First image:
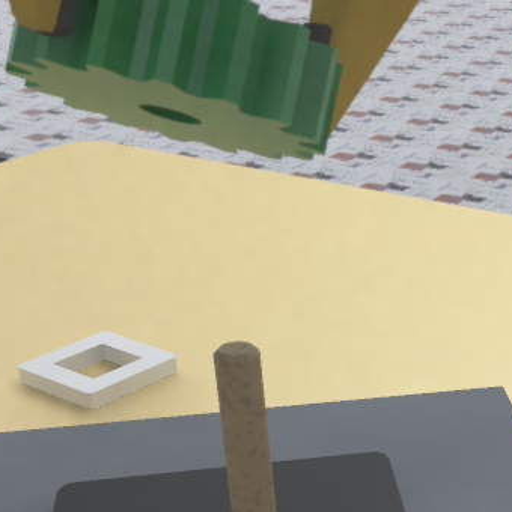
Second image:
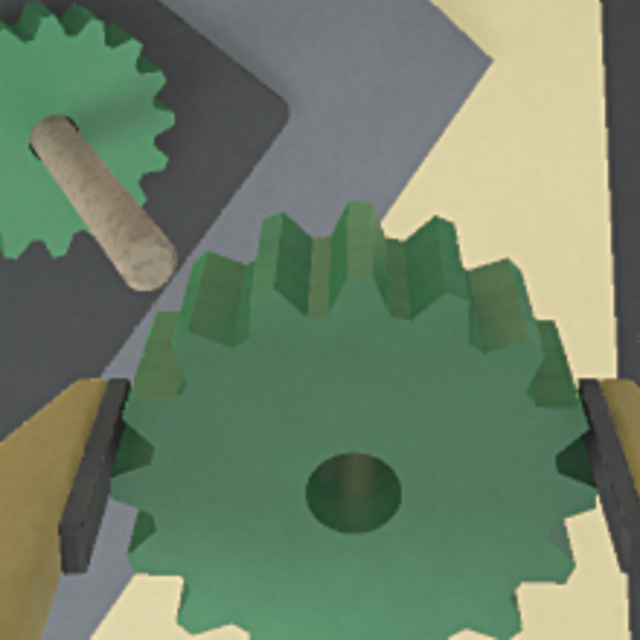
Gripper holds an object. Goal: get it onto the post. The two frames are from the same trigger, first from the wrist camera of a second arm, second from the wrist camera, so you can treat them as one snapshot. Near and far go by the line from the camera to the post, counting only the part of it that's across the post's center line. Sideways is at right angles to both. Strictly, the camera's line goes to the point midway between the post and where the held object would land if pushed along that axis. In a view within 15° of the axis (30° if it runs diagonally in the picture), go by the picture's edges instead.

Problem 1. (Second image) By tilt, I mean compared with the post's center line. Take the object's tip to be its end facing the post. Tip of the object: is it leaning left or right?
Right.
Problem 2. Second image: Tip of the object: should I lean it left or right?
Left.
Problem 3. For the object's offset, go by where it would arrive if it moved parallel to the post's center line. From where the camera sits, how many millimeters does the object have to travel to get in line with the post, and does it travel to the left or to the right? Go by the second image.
7 mm, to the left
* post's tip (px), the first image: [236, 348]
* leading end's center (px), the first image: [170, 114]
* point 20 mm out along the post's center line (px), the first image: [221, 218]
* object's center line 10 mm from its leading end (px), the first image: [185, 39]
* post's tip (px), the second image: [152, 266]
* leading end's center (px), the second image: [353, 396]
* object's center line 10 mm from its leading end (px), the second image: [353, 475]
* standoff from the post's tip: 36 mm
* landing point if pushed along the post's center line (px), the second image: [212, 244]
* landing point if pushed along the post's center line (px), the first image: [202, 367]
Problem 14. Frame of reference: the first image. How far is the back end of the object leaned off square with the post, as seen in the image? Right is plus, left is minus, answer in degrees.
18°
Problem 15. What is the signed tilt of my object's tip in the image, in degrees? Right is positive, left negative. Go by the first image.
-18°
